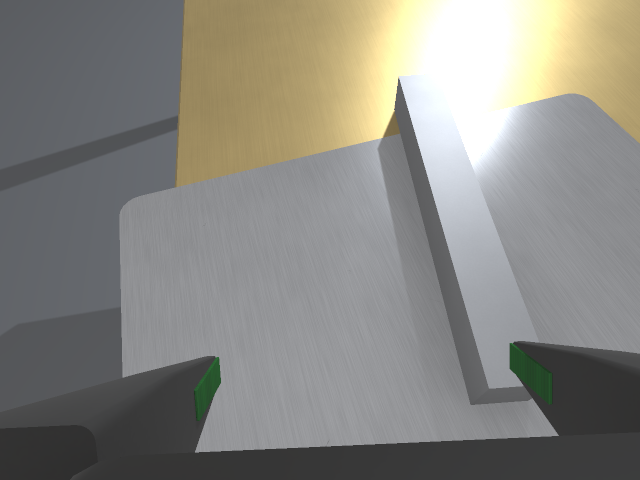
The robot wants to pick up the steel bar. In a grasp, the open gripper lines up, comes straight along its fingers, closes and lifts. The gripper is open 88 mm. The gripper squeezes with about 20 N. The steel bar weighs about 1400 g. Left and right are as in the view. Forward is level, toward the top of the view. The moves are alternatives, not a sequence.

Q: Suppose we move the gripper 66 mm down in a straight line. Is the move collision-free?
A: Yes.

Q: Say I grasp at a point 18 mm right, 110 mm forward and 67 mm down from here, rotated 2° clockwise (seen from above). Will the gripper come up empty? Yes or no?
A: Yes
